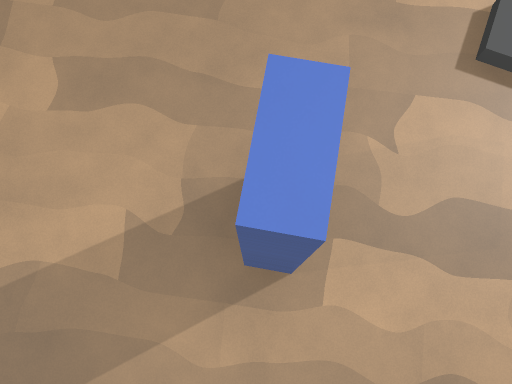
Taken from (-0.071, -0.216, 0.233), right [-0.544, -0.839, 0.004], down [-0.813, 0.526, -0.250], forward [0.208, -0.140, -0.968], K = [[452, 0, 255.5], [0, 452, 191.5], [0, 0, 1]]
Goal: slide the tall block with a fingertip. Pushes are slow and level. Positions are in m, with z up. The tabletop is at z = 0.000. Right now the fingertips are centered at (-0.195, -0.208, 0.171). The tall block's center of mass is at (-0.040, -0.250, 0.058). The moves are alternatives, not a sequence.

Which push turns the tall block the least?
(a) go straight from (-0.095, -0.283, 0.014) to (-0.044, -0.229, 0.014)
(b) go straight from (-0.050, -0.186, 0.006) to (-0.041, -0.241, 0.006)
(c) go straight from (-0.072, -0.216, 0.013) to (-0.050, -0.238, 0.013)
(c)
